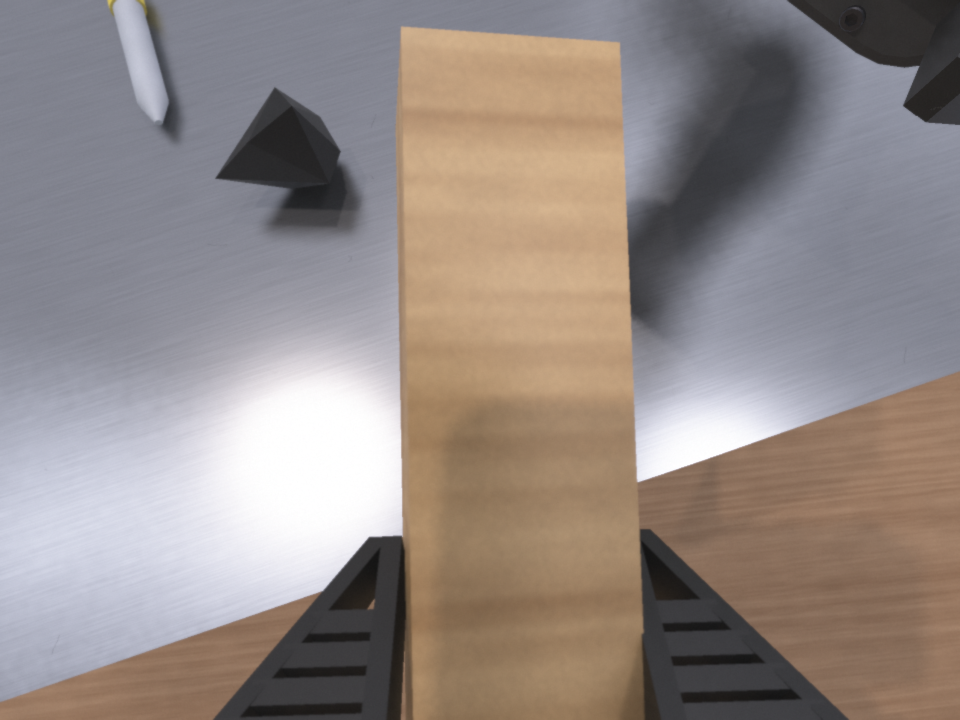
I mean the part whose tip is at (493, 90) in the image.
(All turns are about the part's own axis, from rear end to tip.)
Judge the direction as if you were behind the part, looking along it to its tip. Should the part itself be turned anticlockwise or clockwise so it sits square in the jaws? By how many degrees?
Anticlockwise, 9 deg

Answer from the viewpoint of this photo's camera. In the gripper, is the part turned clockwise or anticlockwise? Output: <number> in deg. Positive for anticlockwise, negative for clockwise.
-9

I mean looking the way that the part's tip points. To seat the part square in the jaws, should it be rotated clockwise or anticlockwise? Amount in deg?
Anticlockwise, 9 deg
